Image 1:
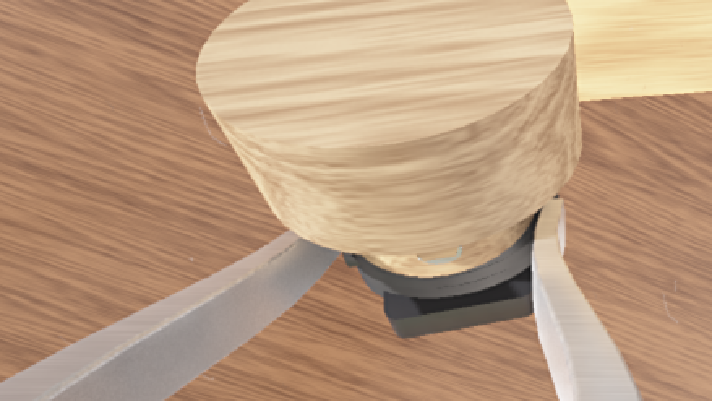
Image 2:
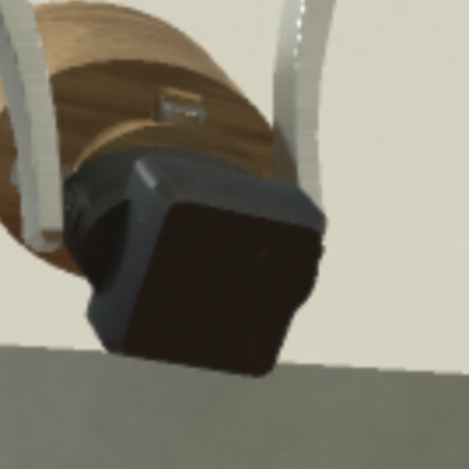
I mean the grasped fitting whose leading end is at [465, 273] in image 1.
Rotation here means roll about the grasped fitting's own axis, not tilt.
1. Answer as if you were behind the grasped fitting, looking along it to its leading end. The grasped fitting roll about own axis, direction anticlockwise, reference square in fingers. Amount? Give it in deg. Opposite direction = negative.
12

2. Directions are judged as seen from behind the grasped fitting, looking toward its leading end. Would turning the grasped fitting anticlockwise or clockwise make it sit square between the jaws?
clockwise

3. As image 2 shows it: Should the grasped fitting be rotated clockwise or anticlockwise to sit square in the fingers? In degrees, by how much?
anticlockwise, 12 degrees

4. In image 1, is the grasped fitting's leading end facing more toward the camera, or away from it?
away
